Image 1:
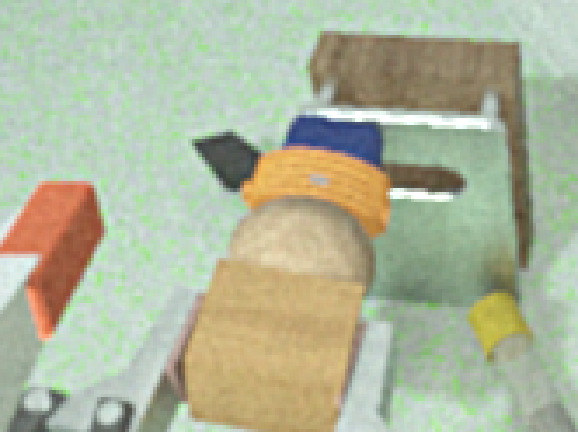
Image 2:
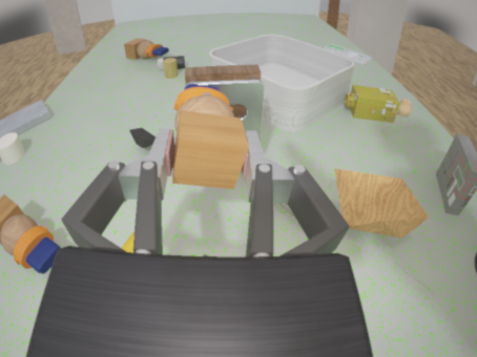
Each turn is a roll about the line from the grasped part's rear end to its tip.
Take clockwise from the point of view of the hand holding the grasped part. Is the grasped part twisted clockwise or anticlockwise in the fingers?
Clockwise
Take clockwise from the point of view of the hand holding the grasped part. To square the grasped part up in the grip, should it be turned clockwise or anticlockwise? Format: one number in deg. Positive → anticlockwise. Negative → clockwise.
10.4
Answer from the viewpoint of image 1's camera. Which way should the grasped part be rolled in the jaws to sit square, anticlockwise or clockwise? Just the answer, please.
Anticlockwise
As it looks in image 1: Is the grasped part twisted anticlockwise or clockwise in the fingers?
Clockwise
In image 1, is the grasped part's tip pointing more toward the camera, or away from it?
Away
